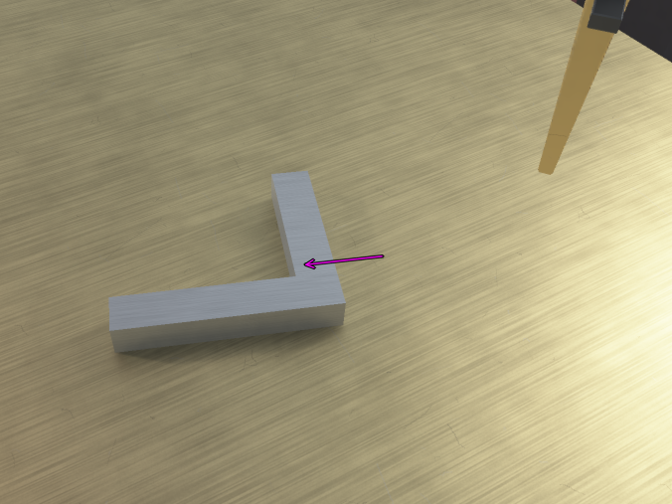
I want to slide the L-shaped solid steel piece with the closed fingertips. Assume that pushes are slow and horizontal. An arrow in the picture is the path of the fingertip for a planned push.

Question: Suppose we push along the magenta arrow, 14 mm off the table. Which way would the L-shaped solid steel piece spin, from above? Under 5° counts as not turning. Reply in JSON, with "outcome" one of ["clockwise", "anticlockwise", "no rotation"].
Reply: {"outcome": "no rotation"}
